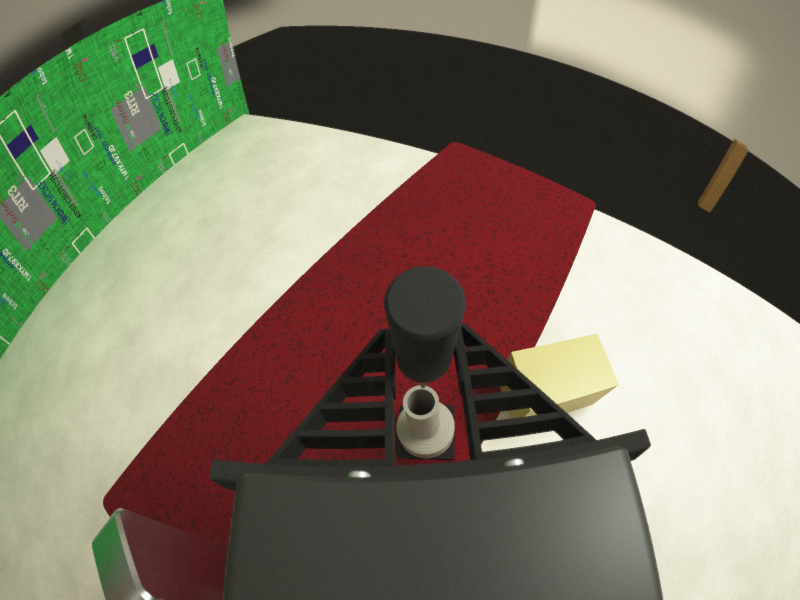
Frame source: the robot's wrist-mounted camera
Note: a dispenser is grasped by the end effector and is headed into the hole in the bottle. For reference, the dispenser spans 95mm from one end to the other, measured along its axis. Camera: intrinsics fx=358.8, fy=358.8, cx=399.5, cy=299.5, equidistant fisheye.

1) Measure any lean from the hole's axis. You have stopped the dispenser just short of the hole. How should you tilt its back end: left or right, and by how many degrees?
Left, 2°
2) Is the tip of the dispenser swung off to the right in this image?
No.
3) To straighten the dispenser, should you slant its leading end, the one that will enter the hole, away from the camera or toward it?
toward
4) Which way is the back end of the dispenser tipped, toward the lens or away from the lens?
Toward the lens
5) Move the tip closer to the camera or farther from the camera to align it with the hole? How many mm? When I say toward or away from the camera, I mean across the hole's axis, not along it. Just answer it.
2.3 mm farther
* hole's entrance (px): [420, 402]
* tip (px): [423, 386]
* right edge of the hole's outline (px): [434, 399]
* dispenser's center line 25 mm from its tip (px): [423, 373]
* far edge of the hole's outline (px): [418, 389]
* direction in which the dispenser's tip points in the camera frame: [0.06, 0.43, 0.90]
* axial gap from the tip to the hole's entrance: 30.0 mm
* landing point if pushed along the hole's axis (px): [425, 405]
